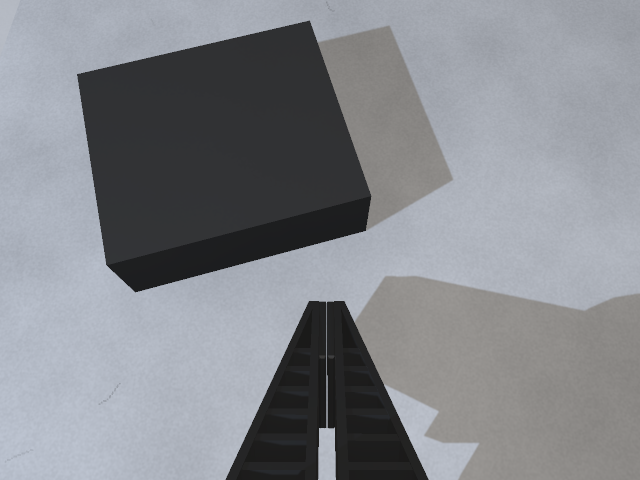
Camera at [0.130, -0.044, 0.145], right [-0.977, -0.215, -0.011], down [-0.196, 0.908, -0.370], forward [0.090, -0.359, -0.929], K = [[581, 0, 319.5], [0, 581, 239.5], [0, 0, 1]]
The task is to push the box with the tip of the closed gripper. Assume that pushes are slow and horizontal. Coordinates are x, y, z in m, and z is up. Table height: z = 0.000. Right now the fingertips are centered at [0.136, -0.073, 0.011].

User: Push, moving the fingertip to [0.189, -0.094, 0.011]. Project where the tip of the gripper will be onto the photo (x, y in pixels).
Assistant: [139, 212]

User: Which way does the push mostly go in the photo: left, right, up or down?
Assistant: left

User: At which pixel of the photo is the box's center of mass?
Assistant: [224, 154]

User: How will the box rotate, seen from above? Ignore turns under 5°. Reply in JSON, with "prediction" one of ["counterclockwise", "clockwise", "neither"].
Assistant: {"prediction": "clockwise"}

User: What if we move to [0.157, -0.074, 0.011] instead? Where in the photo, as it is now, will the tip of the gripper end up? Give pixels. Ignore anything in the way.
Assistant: [242, 312]
